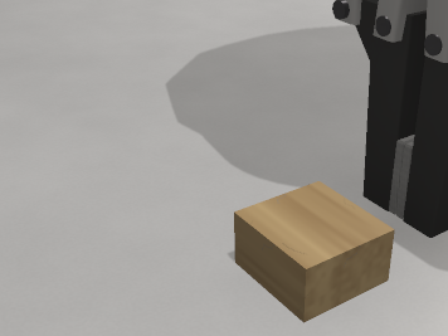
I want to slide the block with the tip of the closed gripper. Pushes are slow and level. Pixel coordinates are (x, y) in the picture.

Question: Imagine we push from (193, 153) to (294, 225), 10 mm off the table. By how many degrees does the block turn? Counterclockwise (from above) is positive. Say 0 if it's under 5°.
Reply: 0

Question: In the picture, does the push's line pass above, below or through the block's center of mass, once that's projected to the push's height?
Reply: Through it
